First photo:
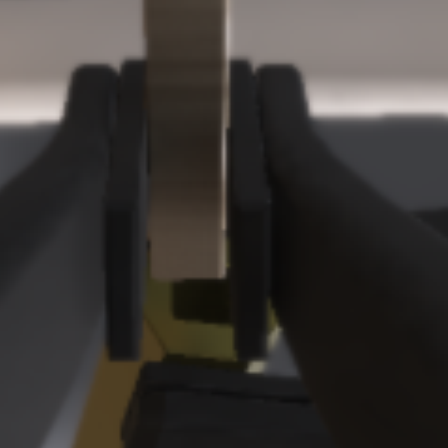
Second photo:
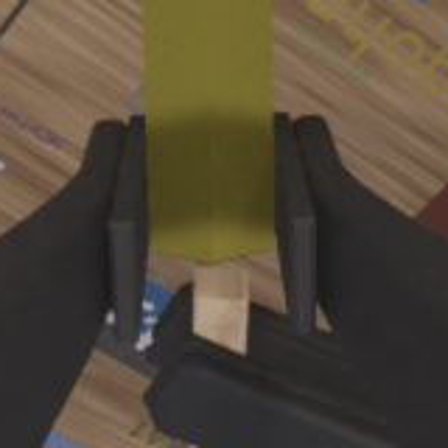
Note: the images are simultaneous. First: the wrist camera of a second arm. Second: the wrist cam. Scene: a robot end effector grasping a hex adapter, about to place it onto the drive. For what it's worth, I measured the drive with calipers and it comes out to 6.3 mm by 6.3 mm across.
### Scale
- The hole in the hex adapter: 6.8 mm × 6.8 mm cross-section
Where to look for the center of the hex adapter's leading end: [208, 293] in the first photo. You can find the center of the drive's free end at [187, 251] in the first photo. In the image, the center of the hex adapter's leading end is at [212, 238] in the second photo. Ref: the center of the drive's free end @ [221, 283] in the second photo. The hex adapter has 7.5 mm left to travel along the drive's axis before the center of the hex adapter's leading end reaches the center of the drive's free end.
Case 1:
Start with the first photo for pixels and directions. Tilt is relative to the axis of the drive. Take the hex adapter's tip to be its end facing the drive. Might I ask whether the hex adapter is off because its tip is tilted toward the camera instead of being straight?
Yes
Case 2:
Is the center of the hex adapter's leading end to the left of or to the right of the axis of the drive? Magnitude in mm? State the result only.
Right, 2 mm
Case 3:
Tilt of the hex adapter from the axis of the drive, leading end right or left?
Right
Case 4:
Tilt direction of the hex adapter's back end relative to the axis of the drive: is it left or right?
Left
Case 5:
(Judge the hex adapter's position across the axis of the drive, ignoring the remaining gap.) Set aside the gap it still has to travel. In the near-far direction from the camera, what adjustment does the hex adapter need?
Move it nearer the camera.
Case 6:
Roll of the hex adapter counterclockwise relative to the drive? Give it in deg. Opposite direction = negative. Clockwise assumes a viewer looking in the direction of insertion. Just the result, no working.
0
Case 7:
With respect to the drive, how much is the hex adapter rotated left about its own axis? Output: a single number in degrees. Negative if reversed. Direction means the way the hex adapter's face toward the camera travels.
0
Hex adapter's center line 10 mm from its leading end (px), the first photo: [185, 352]
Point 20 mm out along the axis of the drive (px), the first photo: [188, 384]
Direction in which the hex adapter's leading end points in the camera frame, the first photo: [0.23, -0.73, -0.65]
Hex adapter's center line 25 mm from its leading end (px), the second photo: [207, 23]
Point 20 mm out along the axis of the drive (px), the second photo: [227, 135]
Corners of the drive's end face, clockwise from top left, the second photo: [194, 267], [247, 268], [249, 299], [194, 298]
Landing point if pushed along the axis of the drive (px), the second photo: [210, 292]
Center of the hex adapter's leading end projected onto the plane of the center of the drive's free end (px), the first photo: [208, 240]
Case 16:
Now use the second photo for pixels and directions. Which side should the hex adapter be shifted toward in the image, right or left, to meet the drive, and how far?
Right, 1 mm
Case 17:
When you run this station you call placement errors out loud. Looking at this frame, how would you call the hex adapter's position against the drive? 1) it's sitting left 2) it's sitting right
1
